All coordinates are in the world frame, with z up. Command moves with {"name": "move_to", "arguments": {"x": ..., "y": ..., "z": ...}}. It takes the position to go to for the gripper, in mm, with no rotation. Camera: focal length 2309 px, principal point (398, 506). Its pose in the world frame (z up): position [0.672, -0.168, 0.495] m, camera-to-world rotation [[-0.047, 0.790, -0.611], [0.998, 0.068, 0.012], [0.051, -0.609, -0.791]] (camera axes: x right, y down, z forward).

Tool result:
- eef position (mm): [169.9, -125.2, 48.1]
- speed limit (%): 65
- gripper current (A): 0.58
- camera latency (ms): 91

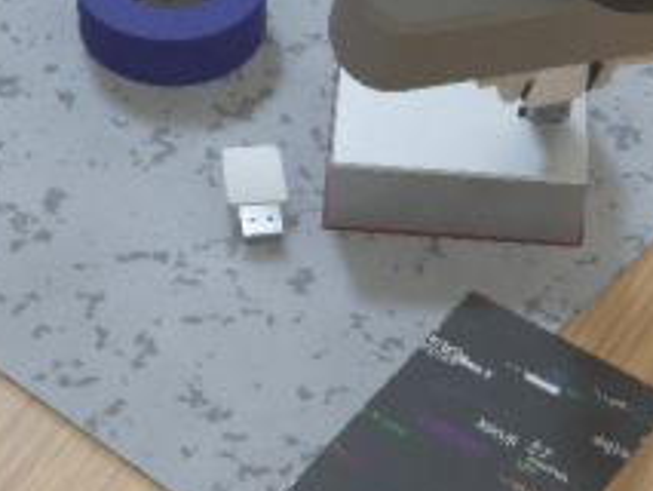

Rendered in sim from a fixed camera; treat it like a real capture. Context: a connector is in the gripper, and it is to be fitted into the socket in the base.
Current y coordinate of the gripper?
-125.2
